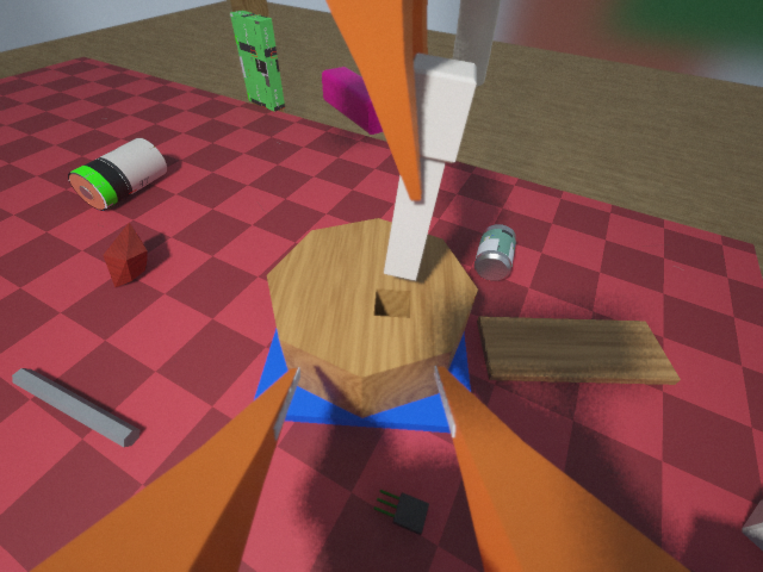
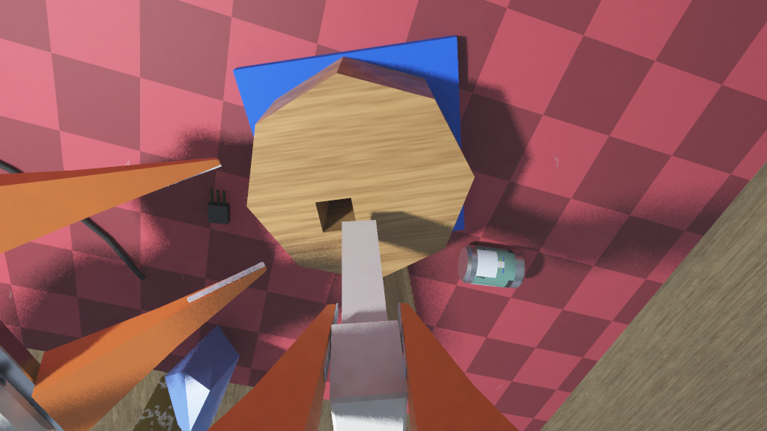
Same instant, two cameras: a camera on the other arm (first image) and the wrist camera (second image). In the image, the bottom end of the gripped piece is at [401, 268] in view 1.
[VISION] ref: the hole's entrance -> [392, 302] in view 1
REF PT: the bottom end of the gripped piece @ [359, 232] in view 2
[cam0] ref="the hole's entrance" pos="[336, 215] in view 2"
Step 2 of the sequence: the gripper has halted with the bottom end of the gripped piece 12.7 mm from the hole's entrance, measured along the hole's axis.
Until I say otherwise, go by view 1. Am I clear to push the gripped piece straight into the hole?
No. Tilt the gripped piece's tail end 5 degrees left and 3 degrees to the near side, pivoting on its leading end. Roll it 8 degrees counterclockwise, as seen from its tail end. Shift the gripped piece 2.7 mm left and 11.0 mm to the near side. Then push it straight in.
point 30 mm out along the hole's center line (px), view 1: [396, 256]
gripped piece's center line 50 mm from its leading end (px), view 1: [422, 170]
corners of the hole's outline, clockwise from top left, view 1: [376, 288], [410, 290], [410, 318], [373, 315]
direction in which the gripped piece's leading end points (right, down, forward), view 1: [-0.12, 0.71, 0.69]
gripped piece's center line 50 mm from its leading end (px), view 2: [364, 319]
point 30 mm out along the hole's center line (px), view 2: [330, 252]
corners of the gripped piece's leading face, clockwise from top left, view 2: [344, 222], [373, 220], [373, 243], [346, 244]
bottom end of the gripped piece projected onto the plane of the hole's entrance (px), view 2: [360, 218]
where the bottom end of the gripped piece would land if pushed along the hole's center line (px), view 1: [399, 286]
